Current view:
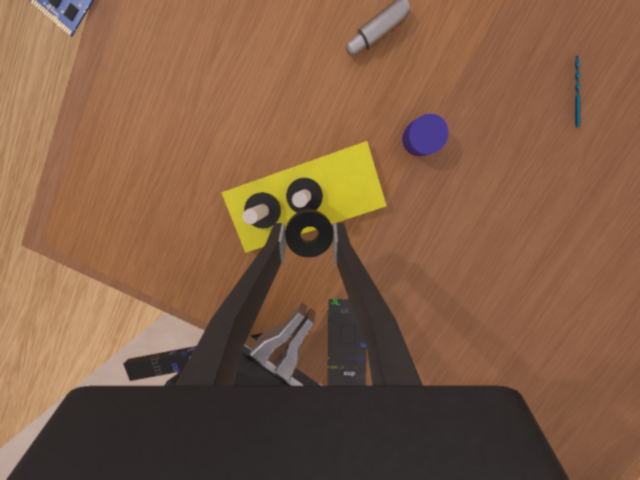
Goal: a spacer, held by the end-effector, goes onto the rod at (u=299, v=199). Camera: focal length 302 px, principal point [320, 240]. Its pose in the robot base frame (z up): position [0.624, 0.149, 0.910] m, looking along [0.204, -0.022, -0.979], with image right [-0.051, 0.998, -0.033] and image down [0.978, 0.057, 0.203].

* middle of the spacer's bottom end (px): [308, 232]
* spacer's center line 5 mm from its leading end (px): [309, 235]
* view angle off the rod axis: 7.0 degrees
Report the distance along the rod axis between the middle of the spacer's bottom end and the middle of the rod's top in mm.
Unclear from nearly end-on: probably 13 to 35 mm. A look from the side would help.
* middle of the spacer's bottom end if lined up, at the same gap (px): [296, 202]
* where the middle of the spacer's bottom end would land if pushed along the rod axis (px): [311, 226]
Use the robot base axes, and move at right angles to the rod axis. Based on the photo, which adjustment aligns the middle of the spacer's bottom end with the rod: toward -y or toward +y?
-y
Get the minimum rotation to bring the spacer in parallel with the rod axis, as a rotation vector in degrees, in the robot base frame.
[9, -9, 0]
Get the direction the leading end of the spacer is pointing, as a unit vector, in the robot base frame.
[-0.15, -0.16, -0.98]
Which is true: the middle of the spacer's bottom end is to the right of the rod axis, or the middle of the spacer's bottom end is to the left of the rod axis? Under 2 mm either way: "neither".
right
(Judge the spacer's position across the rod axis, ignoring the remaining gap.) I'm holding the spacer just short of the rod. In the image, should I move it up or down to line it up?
up
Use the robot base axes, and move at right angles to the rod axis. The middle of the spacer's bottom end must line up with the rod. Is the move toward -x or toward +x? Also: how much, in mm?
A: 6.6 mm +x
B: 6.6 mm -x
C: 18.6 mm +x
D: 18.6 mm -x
D
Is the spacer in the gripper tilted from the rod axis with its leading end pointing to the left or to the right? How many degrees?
Unclear from this view: somewhere between 16.0 degrees left and 13.0 degrees right. A closer look or another angle would help.
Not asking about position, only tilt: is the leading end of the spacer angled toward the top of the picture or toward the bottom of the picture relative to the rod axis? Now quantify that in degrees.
Unclear from this view: probably between 26.0 degrees up and 3.0 degrees down. I'd look again from closer, or from another side.
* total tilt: 12.8 degrees
